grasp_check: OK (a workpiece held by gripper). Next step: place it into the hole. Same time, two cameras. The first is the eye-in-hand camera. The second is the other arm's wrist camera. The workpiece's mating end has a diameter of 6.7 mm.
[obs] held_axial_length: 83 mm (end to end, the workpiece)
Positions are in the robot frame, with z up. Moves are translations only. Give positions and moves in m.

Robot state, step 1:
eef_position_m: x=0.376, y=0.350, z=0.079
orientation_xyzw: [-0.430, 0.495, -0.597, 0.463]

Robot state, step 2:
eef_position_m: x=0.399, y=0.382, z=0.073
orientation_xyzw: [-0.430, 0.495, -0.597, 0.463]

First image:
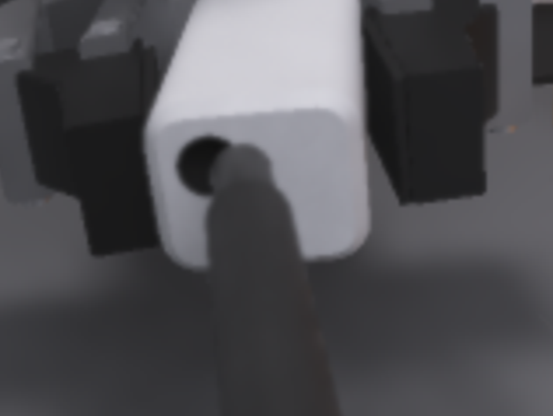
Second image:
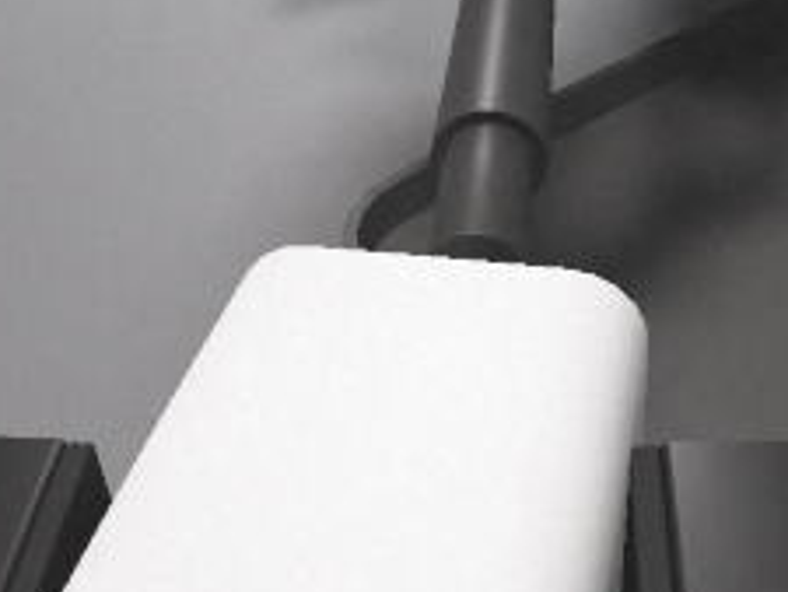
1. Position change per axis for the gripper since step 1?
x=0.023, y=0.032, z=-0.006
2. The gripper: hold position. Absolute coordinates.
x=0.399, y=0.382, z=0.073
